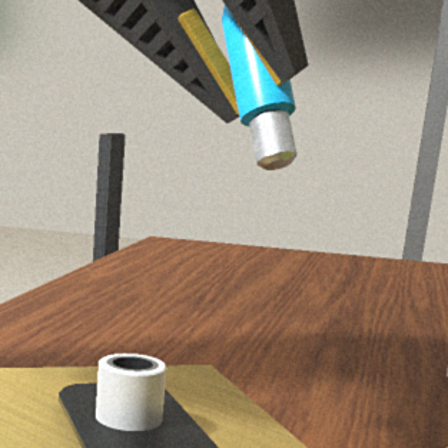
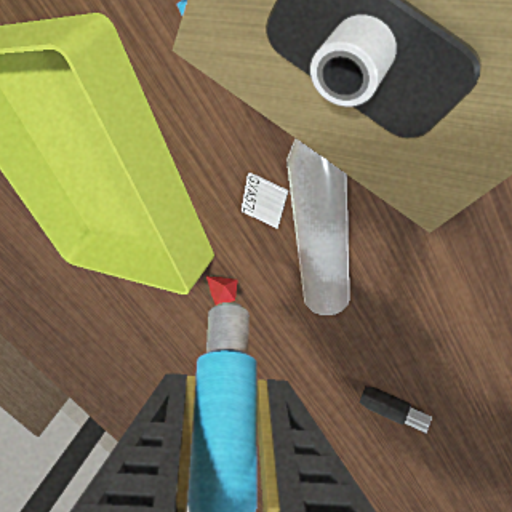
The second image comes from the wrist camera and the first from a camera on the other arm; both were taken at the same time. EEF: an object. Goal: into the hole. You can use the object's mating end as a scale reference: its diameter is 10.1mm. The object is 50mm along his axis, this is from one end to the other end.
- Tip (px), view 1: (277, 164)
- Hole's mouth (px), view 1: (132, 363)
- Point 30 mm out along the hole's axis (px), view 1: (140, 247)
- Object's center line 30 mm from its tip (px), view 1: (257, 58)
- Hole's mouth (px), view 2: (342, 76)
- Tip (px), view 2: (229, 308)
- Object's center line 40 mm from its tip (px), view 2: (222, 486)
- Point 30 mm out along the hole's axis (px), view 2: (291, 147)
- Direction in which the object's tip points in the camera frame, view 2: [0.03, -0.81, 0.59]
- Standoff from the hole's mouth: 0.0498 m
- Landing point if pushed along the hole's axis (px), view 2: (308, 184)
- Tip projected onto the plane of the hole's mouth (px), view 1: (256, 349)

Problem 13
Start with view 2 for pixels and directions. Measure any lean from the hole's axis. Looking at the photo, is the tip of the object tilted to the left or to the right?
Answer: To the left.

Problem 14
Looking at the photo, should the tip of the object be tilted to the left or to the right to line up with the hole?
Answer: To the right.

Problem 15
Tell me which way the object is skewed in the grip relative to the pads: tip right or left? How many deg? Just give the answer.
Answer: 0 deg

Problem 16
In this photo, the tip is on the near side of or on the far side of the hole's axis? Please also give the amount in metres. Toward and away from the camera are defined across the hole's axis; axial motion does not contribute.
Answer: Far side, 0.0386 m

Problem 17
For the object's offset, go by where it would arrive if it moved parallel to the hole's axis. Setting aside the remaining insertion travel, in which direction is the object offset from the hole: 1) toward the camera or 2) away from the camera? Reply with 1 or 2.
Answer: 2

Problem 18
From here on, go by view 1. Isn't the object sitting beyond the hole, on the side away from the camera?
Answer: Yes

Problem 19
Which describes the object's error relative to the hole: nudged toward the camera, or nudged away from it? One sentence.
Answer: It's nudged away from the camera.

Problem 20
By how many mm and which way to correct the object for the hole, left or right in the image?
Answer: 31.7 mm left

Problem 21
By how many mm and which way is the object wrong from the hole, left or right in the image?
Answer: 31.7 mm right
